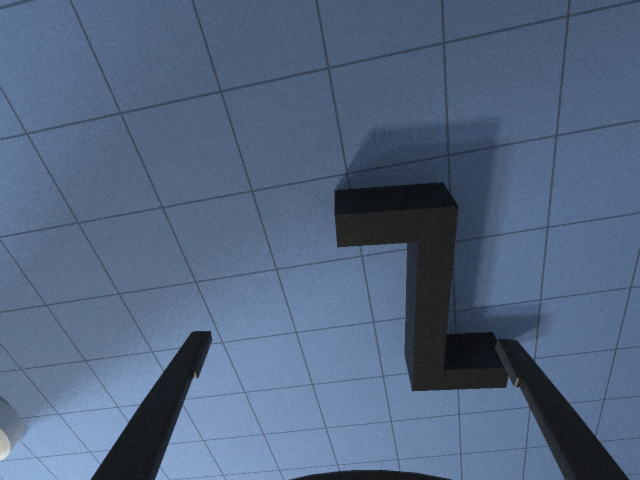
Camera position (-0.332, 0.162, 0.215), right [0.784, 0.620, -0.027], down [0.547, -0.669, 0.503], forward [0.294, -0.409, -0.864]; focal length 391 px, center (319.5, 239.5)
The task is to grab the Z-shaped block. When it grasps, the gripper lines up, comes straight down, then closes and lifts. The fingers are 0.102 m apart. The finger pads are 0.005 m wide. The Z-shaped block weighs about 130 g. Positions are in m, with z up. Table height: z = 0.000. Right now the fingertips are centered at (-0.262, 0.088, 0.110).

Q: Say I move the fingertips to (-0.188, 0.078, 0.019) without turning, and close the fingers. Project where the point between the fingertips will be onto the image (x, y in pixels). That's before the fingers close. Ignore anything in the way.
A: (425, 298)

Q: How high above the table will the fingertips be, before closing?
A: 0.019 m

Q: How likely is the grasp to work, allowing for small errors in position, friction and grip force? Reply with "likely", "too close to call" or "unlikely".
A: likely

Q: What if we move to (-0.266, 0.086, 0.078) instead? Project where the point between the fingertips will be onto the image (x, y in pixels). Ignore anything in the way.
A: (339, 281)

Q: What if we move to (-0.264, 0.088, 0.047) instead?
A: (344, 245)

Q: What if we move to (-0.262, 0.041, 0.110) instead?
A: (277, 403)

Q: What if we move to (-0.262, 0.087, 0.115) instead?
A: (351, 348)

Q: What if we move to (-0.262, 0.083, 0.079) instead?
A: (341, 294)

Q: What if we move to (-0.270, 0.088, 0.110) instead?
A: (334, 327)

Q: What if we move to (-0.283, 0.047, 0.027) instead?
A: (270, 256)

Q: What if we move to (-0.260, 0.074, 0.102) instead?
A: (332, 347)
